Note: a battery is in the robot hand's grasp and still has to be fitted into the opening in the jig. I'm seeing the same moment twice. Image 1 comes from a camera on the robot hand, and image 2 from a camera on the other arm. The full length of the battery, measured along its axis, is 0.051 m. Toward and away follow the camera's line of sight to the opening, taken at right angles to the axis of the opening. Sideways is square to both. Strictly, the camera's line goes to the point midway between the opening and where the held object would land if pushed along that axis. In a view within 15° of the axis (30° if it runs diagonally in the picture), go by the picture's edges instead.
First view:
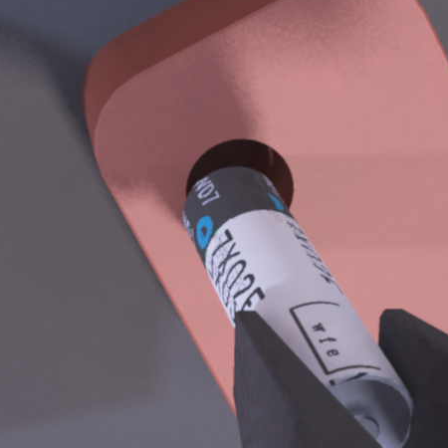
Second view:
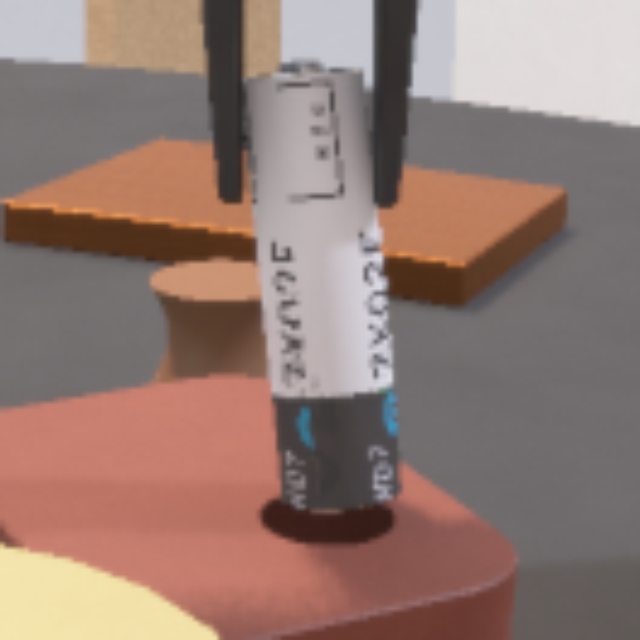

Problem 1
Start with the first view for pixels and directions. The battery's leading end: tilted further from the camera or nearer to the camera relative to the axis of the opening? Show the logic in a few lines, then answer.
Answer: Leading end at (229, 208)
30 mm back along its center line: (295, 324)
If it were straight, that would be at (271, 283)
The difference has a component of 49.2 px further from the camera
At about 7.46 px/mm, that's 49.2 / 7.46 = 6.6 mm
Its tail end leans asin(6.6 / 30) = 13° that way, so its leading end points nearer to the camera
So: Nearer
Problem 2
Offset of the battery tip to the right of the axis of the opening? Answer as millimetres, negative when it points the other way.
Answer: -2.6
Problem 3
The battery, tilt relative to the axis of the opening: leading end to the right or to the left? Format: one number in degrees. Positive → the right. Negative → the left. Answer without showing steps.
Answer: 0
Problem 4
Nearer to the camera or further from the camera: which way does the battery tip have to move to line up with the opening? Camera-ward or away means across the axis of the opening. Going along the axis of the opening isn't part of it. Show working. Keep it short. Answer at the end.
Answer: The first view: leading end at (229, 208), opening at (239, 190)
The second view: leading end at (341, 497), opening at (327, 516)
Let g be the gap along the axis, d the offset away from the first view's camera, and s the offset to the right in the first view
s ≈ -2.6 mm
In the first view it looks 1.5 mm out along the axis: 0.35 g + 0.94 d + 0.02 s = 1.5
In the second view it looks 2.4 mm out along the axis: 0.91 g + 0.36 d - 0.22 s = 2.4
Solving: g = 1.6 mm, d = 1.1 mm
So: Nearer
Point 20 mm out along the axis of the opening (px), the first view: (267, 235)
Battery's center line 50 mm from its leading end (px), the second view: (300, 72)
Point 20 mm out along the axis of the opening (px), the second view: (331, 356)
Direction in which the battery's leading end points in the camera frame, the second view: [0.12, 0.95, 0.30]
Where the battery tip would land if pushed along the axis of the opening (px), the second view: (341, 509)
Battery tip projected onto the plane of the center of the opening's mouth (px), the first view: (227, 205)
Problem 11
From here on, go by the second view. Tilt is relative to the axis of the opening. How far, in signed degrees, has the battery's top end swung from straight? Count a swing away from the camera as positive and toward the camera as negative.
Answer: +11°
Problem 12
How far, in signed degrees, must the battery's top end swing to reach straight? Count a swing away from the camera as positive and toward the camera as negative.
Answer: -11°
